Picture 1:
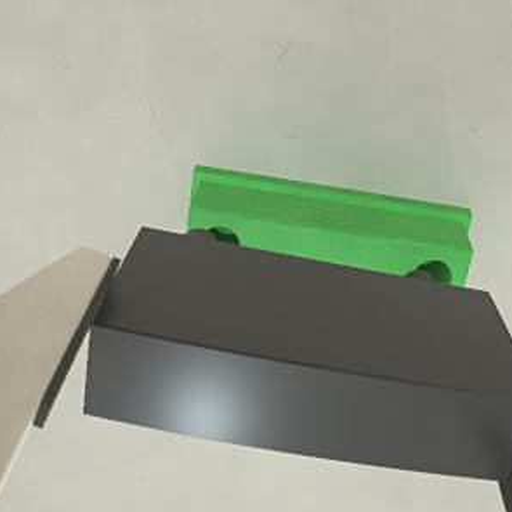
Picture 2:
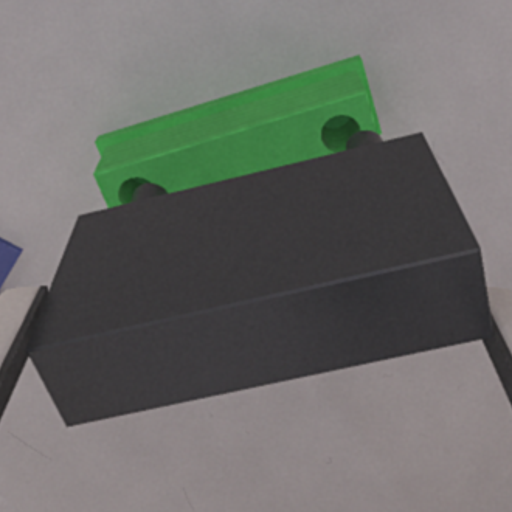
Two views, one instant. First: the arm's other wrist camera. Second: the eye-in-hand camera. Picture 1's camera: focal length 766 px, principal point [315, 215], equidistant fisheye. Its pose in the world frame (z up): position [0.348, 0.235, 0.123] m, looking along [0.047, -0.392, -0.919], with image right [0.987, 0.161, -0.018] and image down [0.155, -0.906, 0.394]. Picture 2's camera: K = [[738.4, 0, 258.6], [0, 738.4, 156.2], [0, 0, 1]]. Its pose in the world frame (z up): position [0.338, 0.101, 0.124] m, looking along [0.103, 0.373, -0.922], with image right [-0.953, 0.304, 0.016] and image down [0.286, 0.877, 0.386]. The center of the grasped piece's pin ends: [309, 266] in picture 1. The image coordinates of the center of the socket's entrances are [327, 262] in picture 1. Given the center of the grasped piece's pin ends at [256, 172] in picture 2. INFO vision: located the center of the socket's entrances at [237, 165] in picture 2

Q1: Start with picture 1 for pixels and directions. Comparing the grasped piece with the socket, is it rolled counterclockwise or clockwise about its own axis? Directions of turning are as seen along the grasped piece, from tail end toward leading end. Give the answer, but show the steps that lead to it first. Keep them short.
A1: Across its leading end, its midline runs from [181, 241] to [434, 289]
Matched to the socket, that would run from [180, 247] to [435, 283]
So it's rolled about 3° clockwise
Answer: Clockwise
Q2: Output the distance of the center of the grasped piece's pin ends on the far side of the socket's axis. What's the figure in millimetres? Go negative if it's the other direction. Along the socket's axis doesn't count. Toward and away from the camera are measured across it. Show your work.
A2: Picture 1: leading end at [309, 266], socket at [327, 262]
Picture 2: leading end at [256, 172], socket at [237, 165]
Let g be the gap along the axis, d the offset away from picture 1's camera, and s the offset to the right in picture 1
s ≈ -3.8 mm
In picture 1 it looks 0.9 mm out along the axis: 0.45 g + 0.89 d + 0.02 s = 0.9
In picture 2 it looks 1.6 mm out along the axis: 0.4 g - 0.82 d + 0.42 s = 1.6
Solving: g = 5.0 mm, d = -1.4 mm
Answer: -1.4
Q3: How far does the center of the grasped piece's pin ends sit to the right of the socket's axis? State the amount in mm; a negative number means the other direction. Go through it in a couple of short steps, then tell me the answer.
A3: Leading end at [309, 266], socket at [327, 262]
Gap along the axis ≈ 5.1 mm
Pushed straight in, it lands at [310, 255]
Its miss has a component of 17.4 px left
Scale that way ≈ 4.61 px/mm
Offset = 17.4 / 4.61 = 3.8 mm
Answer: -3.8
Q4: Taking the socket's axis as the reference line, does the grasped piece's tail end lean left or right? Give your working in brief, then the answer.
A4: Leading end at [309, 266]
50 mm back along its center line: [312, 397]
If it were straight, that would be at [301, 413]
The difference has a component of 10.5 px right
At about 6.56 px/mm, that's 10.5 / 6.56 = 1.6 mm
Its tail end leans asin(1.6 / 50) = 2° that way, so its leading end points left
Answer: Right
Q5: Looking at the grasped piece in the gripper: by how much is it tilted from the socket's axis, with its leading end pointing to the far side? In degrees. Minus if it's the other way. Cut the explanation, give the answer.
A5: 3
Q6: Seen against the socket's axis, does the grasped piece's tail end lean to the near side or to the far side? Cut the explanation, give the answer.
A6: Near side
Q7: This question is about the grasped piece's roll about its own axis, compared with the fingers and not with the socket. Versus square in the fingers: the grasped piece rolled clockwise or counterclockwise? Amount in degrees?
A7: 15° counterclockwise
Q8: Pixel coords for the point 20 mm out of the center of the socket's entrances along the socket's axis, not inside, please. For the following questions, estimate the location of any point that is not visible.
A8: [326, 308]
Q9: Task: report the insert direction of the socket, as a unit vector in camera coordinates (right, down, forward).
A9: [0.02, -0.39, 0.92]
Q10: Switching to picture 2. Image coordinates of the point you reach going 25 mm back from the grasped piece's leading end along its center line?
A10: [257, 236]
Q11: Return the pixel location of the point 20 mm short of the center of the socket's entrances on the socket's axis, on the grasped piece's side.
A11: [236, 205]
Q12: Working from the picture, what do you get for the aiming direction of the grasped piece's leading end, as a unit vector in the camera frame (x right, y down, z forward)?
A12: [-0.01, -0.45, 0.89]
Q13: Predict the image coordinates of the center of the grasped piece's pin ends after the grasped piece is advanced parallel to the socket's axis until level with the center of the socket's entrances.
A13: [256, 163]
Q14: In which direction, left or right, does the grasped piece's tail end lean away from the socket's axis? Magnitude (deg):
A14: 0°
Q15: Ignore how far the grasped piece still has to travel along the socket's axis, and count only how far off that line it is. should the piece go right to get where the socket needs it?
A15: no
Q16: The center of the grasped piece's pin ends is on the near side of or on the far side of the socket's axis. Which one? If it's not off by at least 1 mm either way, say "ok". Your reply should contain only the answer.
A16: ok
